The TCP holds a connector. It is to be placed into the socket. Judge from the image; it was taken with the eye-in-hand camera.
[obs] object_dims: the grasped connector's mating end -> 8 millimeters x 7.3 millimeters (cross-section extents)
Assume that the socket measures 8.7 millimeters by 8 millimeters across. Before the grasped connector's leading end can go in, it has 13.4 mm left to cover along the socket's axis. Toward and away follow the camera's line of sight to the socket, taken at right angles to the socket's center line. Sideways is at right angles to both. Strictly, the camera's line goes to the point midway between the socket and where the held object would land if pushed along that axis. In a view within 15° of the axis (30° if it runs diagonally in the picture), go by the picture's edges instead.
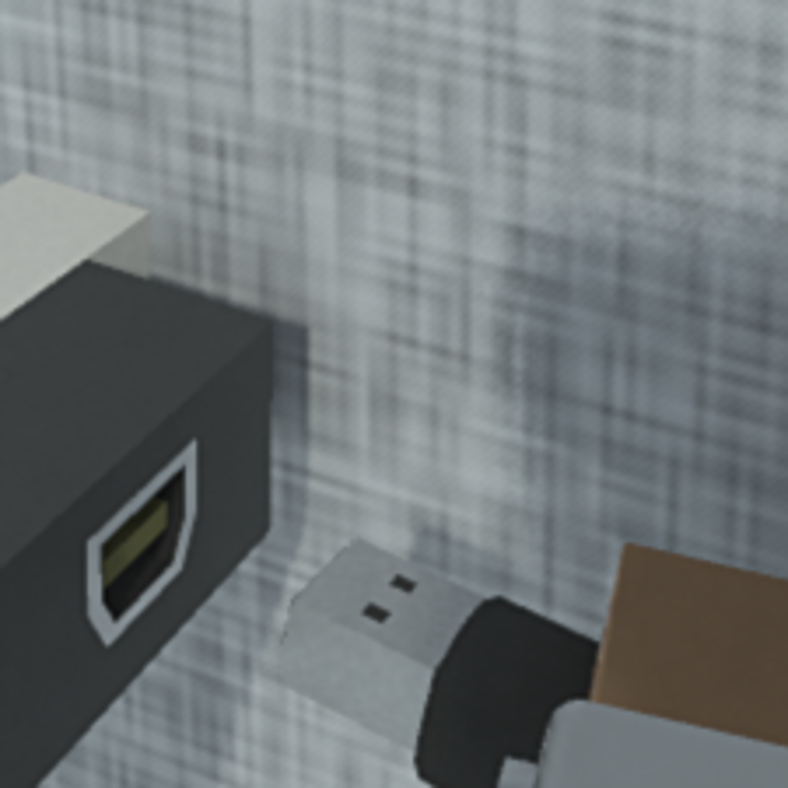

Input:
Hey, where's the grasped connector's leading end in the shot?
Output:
(313, 612)
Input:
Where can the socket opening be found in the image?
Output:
(144, 547)
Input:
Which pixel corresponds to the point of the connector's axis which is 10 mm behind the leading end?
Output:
(431, 670)
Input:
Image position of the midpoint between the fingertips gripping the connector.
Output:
(723, 736)
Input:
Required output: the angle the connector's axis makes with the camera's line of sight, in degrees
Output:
69 degrees
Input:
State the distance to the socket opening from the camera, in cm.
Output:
14.1 cm
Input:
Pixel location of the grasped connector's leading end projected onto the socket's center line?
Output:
(297, 608)
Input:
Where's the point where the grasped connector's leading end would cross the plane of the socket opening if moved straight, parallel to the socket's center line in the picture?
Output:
(162, 552)
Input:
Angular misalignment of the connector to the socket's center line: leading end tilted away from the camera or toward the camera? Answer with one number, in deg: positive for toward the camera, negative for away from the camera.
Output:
4
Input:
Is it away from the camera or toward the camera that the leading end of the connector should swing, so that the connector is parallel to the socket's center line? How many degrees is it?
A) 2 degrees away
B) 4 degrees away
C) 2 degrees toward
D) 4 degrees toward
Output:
B
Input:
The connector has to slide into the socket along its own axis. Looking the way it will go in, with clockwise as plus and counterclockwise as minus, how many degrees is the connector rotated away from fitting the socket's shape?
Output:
+10°
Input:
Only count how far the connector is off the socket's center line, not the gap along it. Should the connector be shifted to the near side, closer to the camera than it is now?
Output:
Yes
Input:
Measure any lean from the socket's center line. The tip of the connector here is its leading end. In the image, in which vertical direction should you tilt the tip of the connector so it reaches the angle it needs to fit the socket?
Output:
Down
